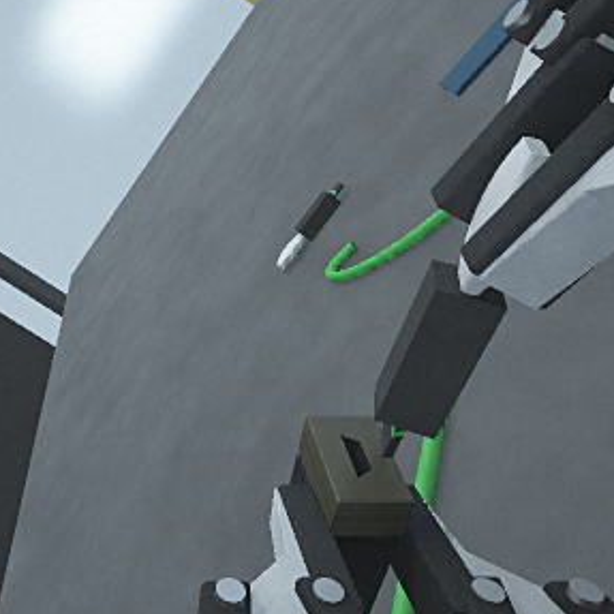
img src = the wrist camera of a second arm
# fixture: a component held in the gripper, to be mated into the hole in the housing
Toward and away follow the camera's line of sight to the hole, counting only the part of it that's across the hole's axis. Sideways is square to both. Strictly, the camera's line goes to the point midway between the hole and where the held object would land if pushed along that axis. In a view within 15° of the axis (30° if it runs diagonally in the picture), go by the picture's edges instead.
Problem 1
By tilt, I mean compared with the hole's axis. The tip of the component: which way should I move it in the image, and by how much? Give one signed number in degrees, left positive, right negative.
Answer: -5°
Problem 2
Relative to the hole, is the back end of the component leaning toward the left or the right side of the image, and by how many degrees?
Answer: Toward the right side, 5 degrees
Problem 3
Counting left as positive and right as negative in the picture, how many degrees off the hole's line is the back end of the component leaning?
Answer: -5°
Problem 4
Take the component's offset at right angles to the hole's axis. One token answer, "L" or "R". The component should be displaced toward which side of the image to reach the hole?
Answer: L
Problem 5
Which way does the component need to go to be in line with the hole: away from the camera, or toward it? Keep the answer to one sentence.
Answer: It needs to go toward the camera.
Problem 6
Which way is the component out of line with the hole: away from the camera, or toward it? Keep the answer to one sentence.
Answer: It is out of line away from the camera.
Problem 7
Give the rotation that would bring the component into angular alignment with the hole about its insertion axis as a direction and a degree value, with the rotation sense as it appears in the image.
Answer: anticlockwise 21 deg
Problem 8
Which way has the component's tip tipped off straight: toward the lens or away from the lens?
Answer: Toward the lens, by 3°.
